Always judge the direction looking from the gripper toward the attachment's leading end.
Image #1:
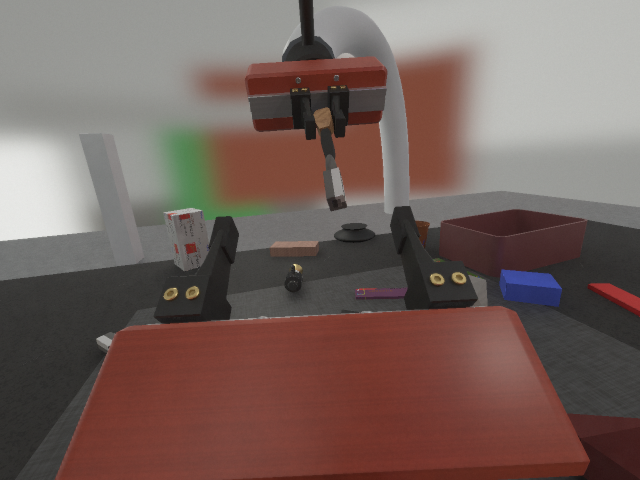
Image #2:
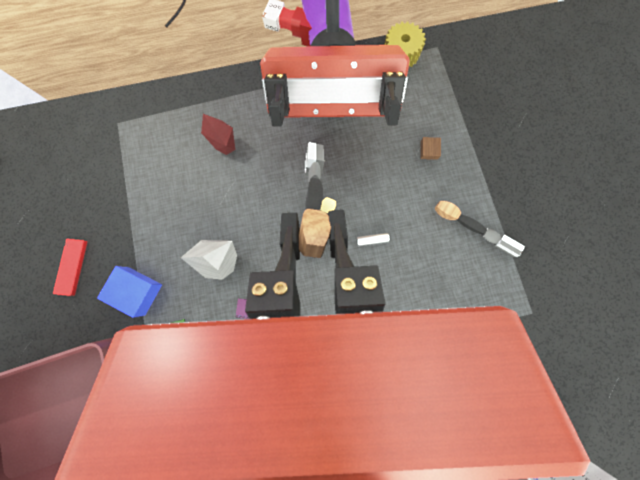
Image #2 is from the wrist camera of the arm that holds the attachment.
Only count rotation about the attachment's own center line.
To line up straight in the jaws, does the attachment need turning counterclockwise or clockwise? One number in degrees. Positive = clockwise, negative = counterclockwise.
-14
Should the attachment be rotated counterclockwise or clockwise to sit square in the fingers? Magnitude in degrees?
Counterclockwise, 14°
